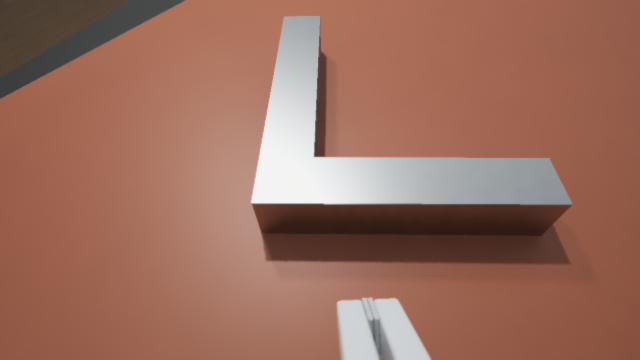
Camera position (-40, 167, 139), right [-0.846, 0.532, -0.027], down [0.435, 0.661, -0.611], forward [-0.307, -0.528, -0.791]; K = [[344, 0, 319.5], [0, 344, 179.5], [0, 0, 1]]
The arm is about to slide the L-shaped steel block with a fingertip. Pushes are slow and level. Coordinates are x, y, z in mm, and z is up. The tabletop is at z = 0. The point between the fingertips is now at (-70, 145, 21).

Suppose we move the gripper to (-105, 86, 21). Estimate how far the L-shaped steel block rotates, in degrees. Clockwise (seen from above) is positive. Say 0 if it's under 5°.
0

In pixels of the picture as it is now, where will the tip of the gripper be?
(351, 158)

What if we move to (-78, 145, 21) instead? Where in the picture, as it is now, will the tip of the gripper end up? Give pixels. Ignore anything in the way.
(386, 301)
